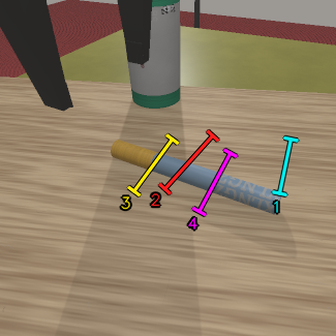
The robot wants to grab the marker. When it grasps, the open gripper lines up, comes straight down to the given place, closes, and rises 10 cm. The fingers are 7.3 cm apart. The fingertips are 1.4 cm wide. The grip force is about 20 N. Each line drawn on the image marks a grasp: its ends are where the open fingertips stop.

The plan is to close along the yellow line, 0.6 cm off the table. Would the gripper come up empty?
No
